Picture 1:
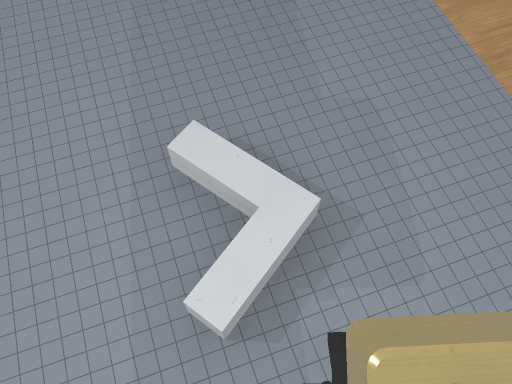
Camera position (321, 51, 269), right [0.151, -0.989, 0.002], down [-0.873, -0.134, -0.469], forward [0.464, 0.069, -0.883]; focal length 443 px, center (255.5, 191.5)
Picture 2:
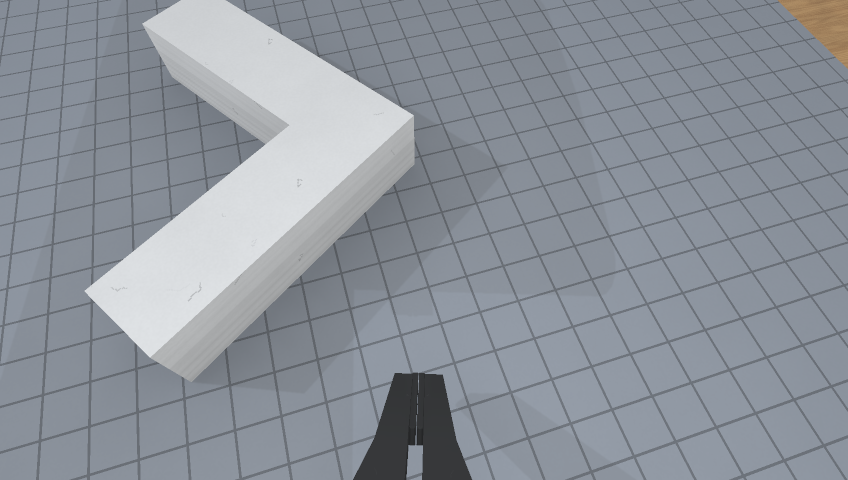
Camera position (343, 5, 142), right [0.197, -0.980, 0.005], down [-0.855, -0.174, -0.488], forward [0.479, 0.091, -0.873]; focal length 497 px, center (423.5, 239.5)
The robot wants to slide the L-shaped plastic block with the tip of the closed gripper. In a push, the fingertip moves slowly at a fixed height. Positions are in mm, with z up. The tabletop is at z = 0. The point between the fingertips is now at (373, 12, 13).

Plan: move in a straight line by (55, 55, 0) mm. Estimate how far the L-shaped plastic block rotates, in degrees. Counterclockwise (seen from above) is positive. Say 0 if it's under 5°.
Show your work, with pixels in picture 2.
The push goes from (418, 380) to (284, 174).
In picture 2, it goes mostly up.
The center of mass is at (265, 150).
The push's line passes through the center of mass.
Pushing up, through the center of mass, slides it with almost no turn.
Answer: 0

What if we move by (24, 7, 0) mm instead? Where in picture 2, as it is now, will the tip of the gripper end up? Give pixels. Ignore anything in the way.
(412, 289)

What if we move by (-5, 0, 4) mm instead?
(415, 398)
